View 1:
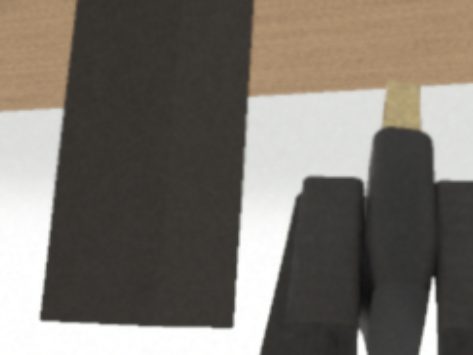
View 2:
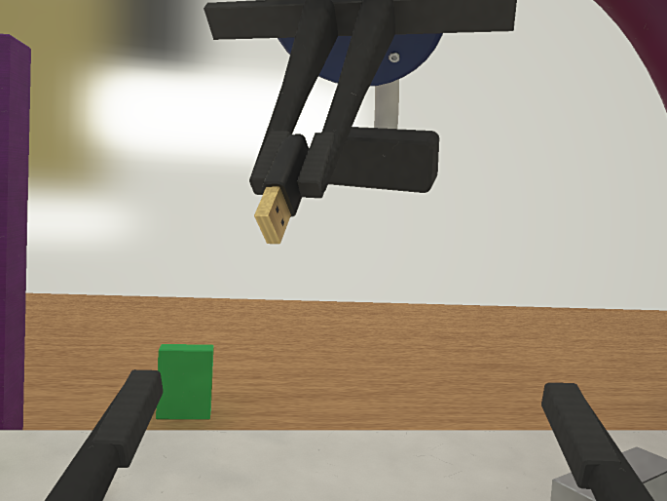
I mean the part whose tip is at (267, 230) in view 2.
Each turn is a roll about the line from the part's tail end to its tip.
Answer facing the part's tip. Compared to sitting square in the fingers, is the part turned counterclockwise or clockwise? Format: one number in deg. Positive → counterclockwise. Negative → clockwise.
6

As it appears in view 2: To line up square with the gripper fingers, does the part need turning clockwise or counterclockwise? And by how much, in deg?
6° clockwise

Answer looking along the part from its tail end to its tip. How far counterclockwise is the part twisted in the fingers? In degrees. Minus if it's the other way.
-6
